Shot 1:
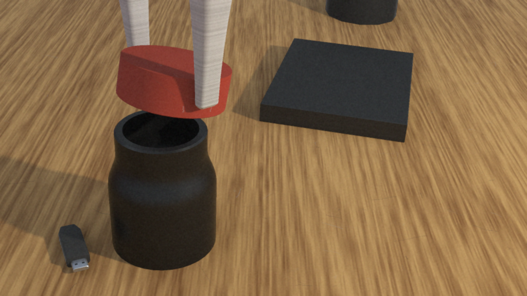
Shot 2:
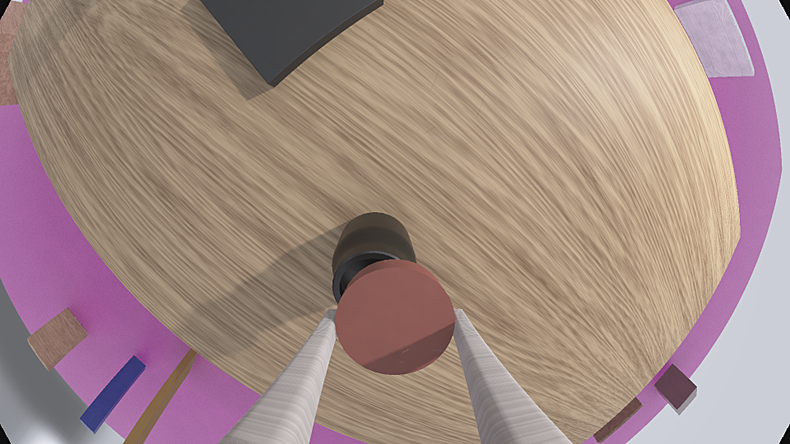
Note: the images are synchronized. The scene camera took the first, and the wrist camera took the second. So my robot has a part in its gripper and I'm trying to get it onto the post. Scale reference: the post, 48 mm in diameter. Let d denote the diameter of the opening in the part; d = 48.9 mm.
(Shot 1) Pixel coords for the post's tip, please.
(161, 128)
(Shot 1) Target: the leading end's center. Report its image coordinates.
(171, 98)
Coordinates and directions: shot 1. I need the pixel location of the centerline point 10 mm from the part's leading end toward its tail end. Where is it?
(174, 79)
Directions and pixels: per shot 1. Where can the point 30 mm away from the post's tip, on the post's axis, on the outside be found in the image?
(159, 75)
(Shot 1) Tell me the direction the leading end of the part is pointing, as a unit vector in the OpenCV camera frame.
[-0.19, 0.91, 0.36]
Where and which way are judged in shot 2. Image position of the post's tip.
(373, 290)
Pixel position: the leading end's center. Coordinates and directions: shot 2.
(394, 310)
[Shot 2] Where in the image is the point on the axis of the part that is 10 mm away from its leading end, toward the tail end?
(394, 318)
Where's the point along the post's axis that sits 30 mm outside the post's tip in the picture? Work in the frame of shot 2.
(372, 320)
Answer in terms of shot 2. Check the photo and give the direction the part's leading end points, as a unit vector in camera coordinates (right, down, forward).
[-0.02, -0.05, 1.00]
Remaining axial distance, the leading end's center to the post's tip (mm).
22 mm
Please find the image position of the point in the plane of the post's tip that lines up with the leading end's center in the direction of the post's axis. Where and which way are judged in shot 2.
(392, 289)
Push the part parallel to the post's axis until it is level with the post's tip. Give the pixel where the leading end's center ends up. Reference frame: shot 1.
(172, 137)
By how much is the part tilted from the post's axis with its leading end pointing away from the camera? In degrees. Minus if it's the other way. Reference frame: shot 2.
12.4
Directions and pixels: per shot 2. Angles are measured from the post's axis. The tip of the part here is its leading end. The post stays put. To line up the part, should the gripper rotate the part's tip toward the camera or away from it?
Rotate the tip 12.4° toward the camera.
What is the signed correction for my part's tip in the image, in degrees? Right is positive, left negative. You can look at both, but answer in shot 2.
-1.6°
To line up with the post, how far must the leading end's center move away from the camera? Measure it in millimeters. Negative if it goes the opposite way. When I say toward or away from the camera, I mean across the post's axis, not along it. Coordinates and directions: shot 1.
9
